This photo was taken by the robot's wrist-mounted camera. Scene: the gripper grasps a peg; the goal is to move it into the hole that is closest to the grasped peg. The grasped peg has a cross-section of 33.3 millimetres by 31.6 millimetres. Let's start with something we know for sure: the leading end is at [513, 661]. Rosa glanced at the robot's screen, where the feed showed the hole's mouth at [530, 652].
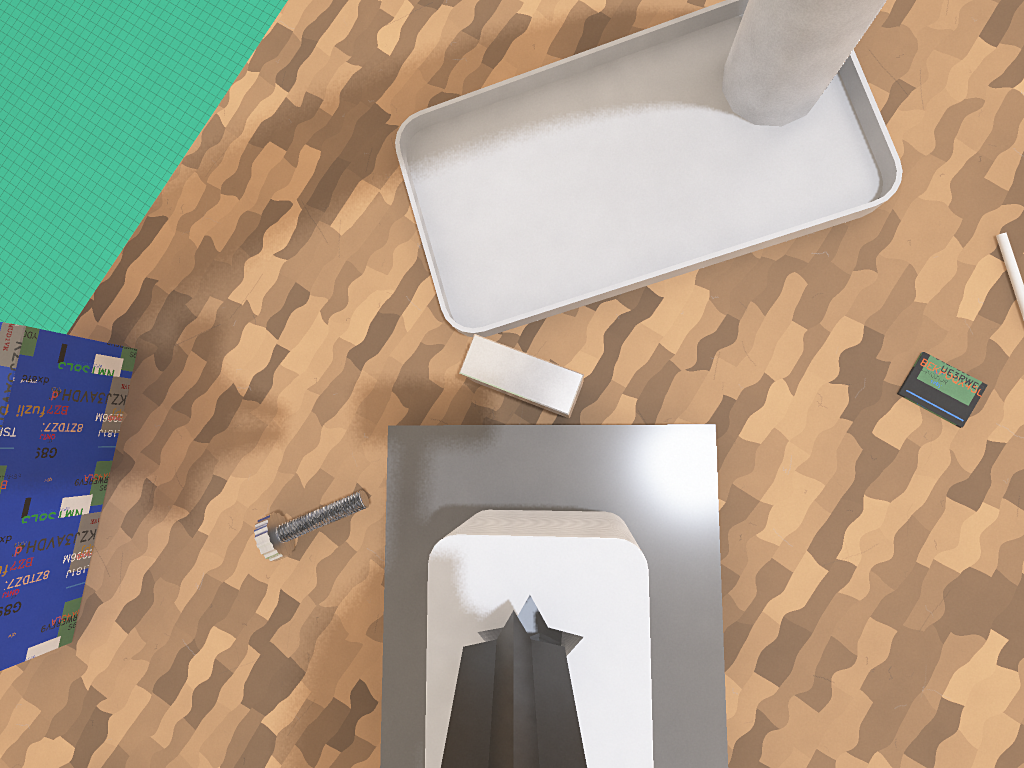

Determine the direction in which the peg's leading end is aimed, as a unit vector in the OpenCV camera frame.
[0.01, -0.01, 1.00]
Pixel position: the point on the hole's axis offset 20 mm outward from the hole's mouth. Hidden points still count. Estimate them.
[524, 676]
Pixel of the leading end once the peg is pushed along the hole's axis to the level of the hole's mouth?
[516, 651]
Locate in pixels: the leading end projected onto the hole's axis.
[528, 662]
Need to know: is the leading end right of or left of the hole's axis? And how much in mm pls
left, 5 mm
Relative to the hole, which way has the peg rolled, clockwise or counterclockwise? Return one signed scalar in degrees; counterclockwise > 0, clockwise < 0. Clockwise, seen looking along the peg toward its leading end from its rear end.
0.0
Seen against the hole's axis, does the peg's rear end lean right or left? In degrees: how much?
right, 7.8°
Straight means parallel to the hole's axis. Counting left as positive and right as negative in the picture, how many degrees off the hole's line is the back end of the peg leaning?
-7.8°
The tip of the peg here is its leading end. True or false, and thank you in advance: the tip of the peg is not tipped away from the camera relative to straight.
True
